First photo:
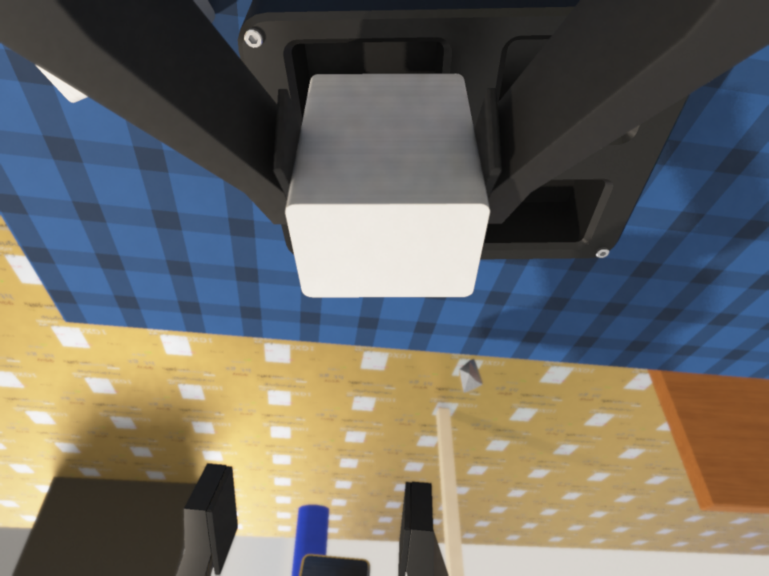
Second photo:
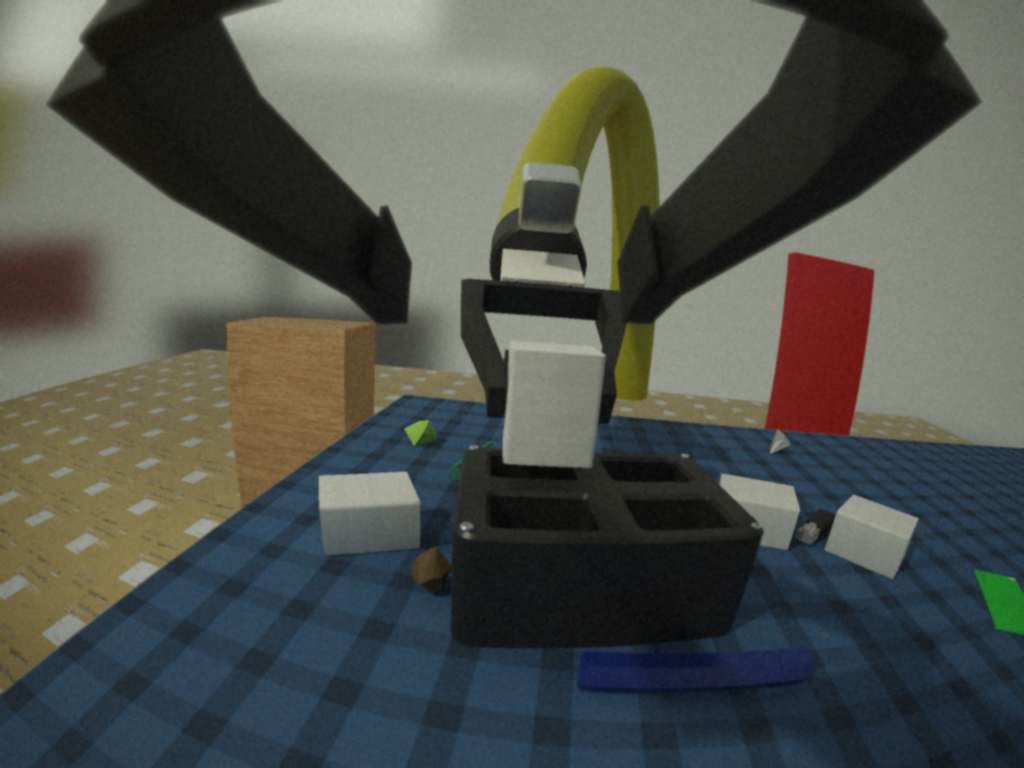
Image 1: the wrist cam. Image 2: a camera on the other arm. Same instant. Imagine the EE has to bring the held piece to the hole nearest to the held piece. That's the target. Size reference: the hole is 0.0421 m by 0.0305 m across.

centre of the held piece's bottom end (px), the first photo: x=387, y=123
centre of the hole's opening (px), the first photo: x=369, y=98
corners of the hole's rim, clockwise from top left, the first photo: x=289, y=47, x=445, y=44, x=437, y=142, x=305, y=143
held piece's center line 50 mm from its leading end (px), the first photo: x=387, y=248
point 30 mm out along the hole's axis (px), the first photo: x=366, y=160
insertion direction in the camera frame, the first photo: [0.00, -0.77, 0.63]
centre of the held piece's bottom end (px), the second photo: x=545, y=454
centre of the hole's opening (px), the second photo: x=533, y=465
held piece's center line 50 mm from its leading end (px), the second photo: x=555, y=352
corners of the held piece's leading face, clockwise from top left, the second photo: x=502, y=441, x=582, y=445, x=593, y=467, x=503, y=463
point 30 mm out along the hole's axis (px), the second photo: x=538, y=407
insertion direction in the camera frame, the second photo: [-0.07, 0.97, 0.21]
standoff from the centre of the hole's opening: 7.5 mm
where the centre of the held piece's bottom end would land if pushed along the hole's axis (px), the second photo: x=544, y=468
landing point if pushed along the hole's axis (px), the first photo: x=387, y=109
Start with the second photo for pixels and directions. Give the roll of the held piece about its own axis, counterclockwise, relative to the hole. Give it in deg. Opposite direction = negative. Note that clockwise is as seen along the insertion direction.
-1
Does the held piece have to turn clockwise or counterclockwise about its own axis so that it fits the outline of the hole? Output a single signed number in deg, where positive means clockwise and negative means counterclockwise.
-1
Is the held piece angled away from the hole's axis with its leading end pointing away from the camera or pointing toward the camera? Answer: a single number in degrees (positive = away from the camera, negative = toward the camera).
0
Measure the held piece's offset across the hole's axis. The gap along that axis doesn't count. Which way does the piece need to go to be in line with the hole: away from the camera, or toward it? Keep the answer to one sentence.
It needs to go away from the camera.
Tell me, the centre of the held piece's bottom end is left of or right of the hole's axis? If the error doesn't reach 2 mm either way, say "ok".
right
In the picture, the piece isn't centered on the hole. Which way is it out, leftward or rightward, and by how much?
Rightward, 5.7 mm
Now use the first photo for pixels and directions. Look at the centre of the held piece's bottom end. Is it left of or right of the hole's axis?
right
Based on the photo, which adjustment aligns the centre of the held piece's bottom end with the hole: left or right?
left
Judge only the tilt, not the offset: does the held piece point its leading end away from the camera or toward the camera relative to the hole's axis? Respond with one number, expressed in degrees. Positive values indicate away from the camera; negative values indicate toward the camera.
0
